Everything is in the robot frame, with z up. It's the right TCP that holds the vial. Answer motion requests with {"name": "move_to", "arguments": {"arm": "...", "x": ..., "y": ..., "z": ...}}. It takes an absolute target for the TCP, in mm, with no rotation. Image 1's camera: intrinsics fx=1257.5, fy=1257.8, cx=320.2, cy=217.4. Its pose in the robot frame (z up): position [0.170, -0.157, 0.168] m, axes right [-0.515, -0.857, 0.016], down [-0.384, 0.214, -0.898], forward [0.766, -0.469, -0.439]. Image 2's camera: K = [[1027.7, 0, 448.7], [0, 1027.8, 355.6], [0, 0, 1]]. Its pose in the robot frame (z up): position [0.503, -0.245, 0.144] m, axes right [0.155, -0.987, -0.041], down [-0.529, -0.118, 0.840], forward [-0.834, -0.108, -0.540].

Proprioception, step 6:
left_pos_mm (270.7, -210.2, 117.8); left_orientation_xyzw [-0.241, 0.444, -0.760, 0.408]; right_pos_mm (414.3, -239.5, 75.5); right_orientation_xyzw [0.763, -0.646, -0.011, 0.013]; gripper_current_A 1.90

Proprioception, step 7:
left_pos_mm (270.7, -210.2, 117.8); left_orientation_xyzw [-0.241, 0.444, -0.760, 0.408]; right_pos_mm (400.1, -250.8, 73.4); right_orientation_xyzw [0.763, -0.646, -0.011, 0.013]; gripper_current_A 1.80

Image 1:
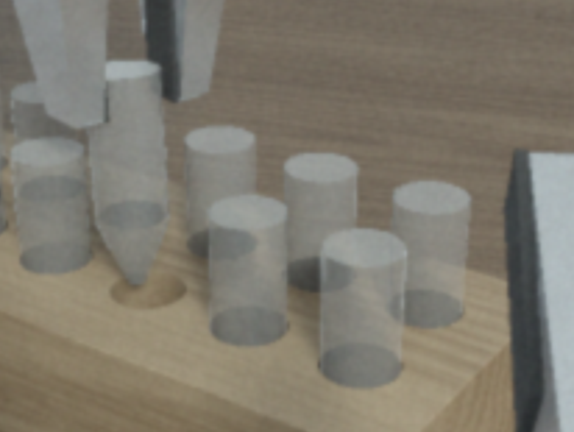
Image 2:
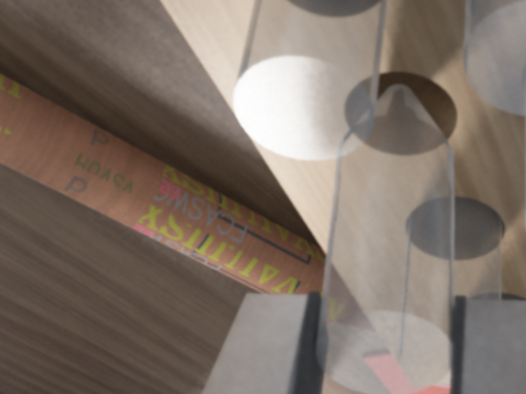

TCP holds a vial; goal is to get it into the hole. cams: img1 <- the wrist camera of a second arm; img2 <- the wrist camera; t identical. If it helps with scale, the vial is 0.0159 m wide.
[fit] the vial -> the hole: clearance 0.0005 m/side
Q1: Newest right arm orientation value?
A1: [0.763, -0.646, -0.011, 0.013]

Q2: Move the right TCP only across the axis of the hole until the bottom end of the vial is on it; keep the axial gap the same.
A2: {"name": "move_to", "arguments": {"arm": "right", "x": 395.9, "y": -251.5, "z": 73.4}}
